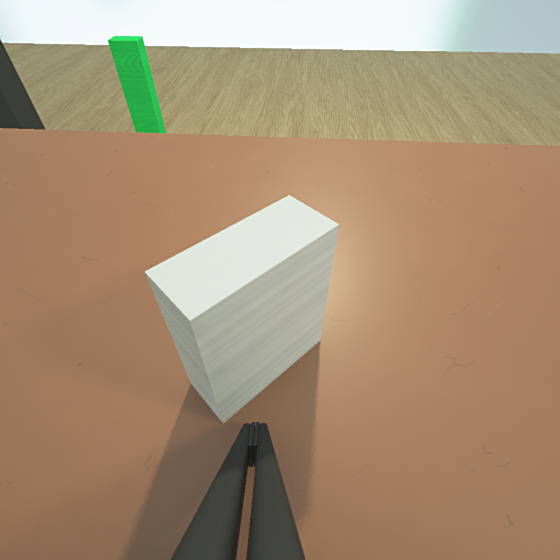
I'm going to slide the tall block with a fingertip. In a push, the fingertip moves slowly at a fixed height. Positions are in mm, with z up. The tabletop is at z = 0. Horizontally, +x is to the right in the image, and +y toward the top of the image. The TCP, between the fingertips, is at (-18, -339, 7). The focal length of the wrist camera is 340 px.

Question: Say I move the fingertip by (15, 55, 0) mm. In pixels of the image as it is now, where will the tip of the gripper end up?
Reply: (288, 329)

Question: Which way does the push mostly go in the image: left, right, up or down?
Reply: up

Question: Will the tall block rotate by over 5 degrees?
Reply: Yes

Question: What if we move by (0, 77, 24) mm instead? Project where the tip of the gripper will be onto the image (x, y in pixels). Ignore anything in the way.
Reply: (260, 270)

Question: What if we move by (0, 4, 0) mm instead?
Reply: (256, 423)
